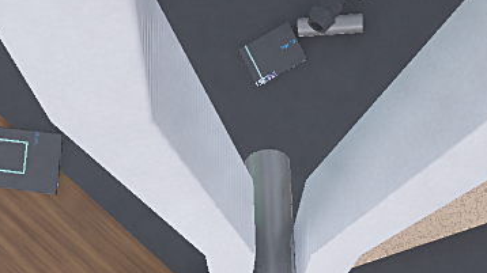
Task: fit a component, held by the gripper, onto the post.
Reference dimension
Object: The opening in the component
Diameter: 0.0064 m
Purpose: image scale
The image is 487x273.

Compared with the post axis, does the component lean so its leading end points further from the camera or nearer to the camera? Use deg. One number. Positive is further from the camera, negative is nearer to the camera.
22
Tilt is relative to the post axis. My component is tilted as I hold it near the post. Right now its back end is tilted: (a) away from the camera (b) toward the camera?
b
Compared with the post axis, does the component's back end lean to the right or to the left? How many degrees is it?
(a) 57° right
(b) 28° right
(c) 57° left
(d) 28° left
b
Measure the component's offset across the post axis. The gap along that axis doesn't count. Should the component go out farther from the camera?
No
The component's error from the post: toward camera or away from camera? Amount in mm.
Away from camera, 6.4 mm.
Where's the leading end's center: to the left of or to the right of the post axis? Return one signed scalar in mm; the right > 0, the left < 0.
5.4
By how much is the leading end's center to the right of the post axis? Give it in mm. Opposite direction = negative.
5.4
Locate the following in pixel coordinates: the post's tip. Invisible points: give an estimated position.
(317, 26)
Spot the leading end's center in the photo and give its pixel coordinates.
(267, 160)
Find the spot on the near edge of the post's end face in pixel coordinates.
(319, 22)
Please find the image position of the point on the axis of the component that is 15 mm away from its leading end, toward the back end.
(270, 220)
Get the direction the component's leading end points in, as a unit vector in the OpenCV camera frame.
[-0.01, -0.93, 0.37]
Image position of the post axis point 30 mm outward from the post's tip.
(249, 143)
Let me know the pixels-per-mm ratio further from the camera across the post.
2.0
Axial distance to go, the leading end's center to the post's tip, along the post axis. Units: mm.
29.7 mm
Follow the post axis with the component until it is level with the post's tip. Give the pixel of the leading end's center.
(331, 49)
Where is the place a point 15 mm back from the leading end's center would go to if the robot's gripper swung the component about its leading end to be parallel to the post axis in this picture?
(234, 217)
